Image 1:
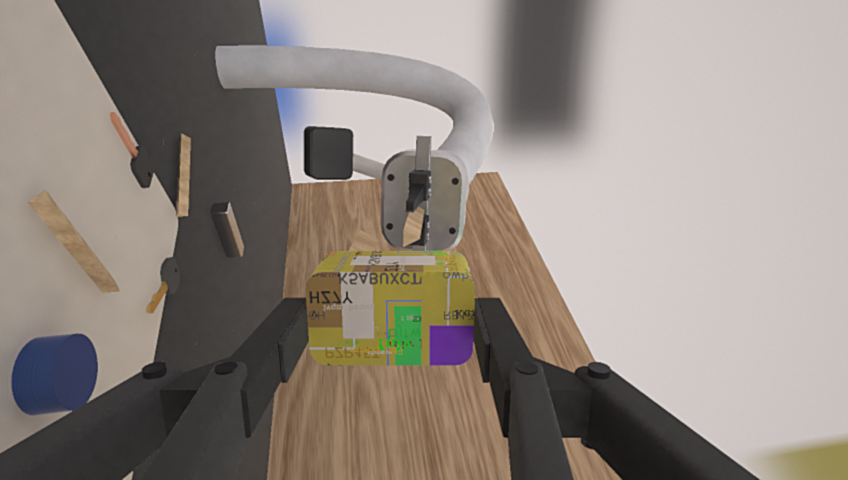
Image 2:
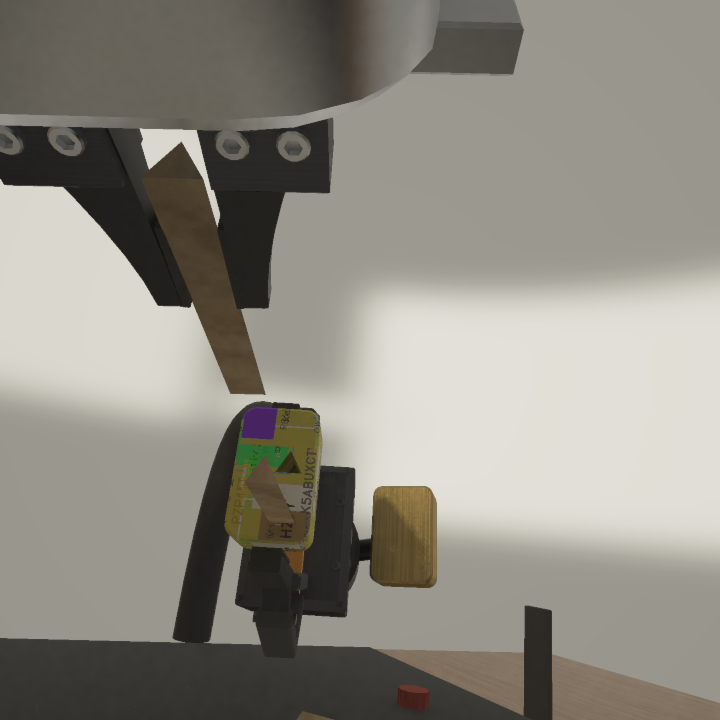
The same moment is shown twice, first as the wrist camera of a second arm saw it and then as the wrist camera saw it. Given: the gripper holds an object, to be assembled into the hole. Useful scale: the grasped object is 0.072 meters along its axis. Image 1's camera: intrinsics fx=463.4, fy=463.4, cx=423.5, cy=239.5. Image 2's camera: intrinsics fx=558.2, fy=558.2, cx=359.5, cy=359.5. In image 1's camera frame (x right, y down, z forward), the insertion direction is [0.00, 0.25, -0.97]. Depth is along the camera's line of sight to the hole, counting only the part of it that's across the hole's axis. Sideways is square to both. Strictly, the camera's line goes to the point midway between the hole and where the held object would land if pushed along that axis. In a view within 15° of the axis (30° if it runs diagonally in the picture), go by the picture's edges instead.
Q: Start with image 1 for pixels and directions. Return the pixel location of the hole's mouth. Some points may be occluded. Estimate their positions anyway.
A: (401, 277)
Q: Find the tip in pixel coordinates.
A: (408, 238)
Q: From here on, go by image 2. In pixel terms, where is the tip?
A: (249, 385)
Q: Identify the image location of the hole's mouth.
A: (289, 465)
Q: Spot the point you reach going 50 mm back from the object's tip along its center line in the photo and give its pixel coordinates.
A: (207, 260)
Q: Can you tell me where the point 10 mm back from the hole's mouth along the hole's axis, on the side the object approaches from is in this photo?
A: (286, 456)
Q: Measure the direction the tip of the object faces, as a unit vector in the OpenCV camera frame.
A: [-0.02, 0.49, 0.87]
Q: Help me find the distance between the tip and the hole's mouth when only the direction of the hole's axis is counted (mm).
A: 68 mm
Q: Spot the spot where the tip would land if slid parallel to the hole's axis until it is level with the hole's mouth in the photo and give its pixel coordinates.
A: (279, 463)
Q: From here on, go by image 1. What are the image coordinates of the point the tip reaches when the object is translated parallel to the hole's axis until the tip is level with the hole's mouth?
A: (402, 287)
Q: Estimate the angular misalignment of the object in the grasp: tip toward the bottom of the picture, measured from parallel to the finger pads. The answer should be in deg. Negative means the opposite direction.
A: 0
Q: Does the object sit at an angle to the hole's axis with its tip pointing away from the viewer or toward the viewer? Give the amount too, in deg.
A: away, 1°
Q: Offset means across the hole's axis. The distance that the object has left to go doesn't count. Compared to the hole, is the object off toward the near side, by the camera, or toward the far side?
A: Toward the far side, 4 mm.
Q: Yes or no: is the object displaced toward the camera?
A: No
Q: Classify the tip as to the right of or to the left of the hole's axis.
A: right
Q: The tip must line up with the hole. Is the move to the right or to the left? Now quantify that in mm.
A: left, 1 mm
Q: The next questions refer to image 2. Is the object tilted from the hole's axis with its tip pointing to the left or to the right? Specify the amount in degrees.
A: left, 1°
